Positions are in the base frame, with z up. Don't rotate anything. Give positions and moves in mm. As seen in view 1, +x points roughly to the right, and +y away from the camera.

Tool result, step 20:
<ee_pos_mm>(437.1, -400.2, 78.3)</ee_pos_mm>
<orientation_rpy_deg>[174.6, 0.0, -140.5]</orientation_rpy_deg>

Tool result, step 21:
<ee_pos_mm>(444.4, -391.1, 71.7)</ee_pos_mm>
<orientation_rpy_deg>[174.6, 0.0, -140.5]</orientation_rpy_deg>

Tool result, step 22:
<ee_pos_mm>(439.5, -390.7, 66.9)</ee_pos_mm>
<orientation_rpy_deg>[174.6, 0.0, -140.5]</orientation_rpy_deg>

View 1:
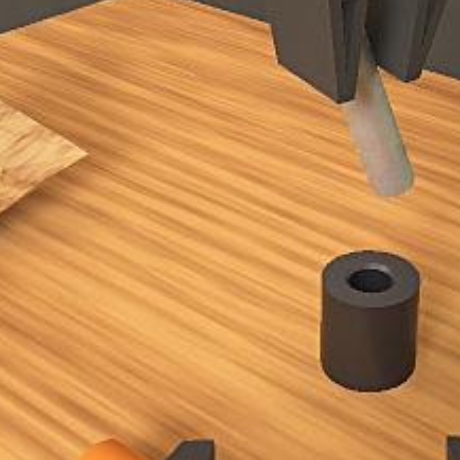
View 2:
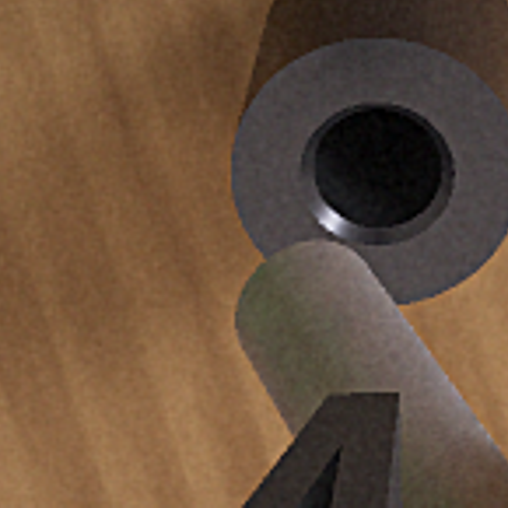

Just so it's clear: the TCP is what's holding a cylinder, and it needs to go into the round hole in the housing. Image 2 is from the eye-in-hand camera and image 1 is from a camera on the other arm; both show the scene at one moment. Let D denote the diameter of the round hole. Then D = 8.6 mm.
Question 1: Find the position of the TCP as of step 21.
(444.4, -391.1, 71.7)
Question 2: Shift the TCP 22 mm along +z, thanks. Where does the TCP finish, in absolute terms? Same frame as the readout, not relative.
(439.5, -390.7, 88.9)
